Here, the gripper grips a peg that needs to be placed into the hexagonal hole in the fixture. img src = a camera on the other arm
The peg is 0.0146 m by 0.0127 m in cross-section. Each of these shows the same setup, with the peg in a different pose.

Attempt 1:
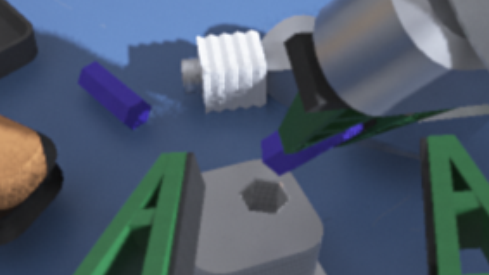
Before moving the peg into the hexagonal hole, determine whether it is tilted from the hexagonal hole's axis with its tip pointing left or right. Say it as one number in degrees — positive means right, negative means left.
-29
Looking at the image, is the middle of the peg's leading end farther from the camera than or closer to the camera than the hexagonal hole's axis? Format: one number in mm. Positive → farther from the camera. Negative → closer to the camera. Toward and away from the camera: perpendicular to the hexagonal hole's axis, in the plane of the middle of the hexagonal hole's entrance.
-5
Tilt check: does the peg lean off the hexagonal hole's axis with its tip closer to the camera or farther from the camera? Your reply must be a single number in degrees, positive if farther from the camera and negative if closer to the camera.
20
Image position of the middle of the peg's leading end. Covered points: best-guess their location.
(277, 155)

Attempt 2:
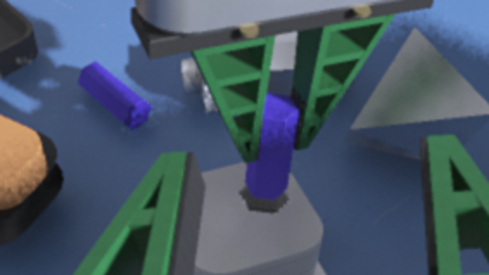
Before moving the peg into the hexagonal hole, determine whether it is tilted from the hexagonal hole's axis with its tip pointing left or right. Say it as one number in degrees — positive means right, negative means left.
0
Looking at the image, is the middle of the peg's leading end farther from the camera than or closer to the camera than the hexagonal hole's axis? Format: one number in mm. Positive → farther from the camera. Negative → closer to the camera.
0
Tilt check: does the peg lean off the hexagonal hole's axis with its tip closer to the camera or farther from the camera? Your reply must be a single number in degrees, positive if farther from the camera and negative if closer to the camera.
0
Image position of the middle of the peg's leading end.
(266, 186)

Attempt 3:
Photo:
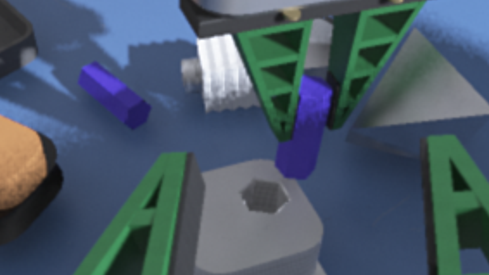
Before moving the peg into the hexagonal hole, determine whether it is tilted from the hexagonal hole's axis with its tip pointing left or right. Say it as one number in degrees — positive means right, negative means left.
-3
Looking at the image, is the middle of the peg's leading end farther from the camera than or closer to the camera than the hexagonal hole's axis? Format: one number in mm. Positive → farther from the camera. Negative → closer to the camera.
14
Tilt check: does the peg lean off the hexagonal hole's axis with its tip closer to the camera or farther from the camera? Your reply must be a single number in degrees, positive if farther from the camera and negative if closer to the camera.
-4
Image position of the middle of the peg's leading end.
(294, 168)
